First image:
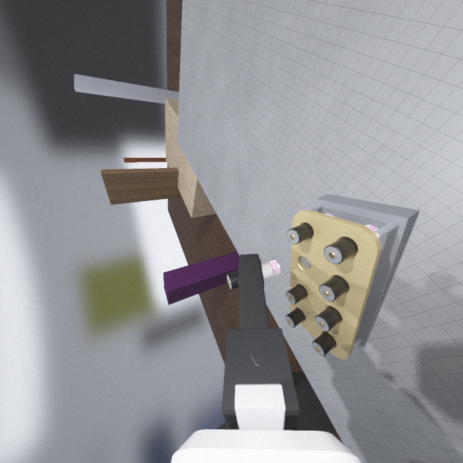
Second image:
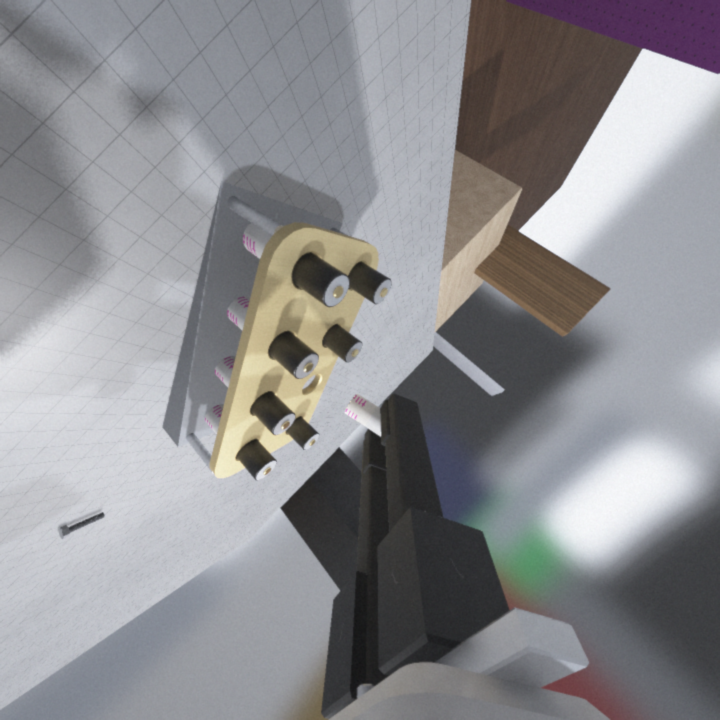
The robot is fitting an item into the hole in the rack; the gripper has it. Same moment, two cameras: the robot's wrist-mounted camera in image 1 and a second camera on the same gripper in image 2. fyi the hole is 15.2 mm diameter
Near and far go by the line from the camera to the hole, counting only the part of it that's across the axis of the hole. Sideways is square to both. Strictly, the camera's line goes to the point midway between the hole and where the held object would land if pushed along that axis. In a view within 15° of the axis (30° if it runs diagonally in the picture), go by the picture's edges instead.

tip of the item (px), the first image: (277,266)
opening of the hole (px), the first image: (303,263)
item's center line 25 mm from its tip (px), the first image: (253,274)
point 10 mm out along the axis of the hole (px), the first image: (296,267)
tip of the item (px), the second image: (350,402)
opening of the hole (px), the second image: (312,384)
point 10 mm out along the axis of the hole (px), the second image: (323,394)
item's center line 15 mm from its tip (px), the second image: (370,415)
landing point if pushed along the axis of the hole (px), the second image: (324,380)
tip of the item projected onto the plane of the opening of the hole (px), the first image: (294,257)
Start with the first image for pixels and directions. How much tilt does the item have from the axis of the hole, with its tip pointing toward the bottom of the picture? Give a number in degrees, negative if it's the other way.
9
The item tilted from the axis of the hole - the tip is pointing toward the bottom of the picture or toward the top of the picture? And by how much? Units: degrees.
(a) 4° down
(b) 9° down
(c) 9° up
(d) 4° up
b
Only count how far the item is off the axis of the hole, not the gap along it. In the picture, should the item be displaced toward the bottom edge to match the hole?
Yes
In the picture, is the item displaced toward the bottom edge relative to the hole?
No
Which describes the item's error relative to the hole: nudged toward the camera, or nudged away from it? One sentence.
It's nudged away from the camera.
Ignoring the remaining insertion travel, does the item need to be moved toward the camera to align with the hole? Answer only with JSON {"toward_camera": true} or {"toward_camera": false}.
{"toward_camera": true}
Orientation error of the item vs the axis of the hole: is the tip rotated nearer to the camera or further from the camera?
nearer
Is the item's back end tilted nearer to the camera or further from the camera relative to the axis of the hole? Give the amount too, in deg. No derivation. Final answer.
8° further
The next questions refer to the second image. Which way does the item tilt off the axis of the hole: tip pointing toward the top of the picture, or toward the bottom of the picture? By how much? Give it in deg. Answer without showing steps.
8° down
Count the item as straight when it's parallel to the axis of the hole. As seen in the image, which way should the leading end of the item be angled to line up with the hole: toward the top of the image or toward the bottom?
top
